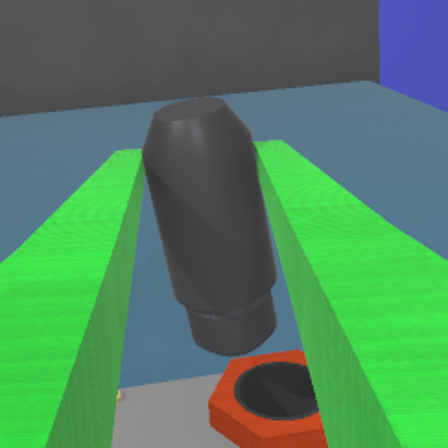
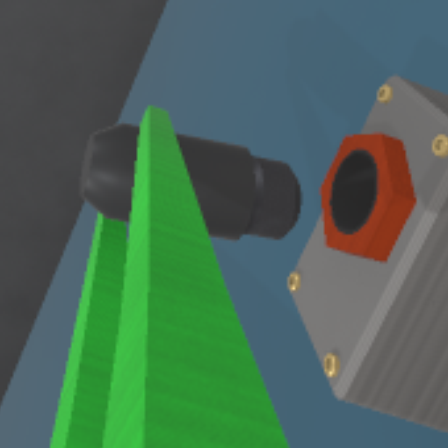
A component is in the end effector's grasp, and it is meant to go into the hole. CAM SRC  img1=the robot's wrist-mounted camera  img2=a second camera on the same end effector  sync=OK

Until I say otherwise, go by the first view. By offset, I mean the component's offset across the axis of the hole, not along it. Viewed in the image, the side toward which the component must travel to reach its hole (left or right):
Right

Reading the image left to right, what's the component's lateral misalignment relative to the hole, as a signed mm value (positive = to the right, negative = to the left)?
-9 mm

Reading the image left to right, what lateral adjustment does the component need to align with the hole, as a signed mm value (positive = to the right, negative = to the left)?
+9 mm

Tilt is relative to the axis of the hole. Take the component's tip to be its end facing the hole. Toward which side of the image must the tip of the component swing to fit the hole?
Left

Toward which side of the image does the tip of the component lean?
Right

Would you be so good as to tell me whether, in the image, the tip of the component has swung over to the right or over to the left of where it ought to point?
It has swung 7.3° over to the right.

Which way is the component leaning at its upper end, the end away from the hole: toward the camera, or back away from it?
Toward the camera
